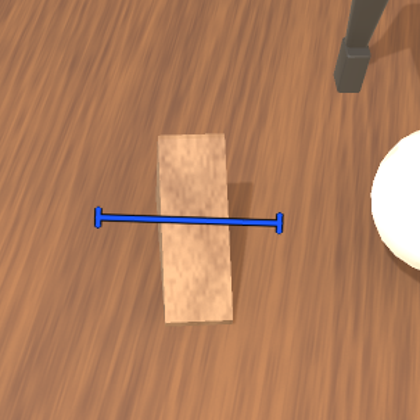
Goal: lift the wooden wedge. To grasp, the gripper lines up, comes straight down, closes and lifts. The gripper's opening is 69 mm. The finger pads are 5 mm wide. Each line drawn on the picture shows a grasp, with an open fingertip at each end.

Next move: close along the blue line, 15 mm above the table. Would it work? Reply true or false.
true
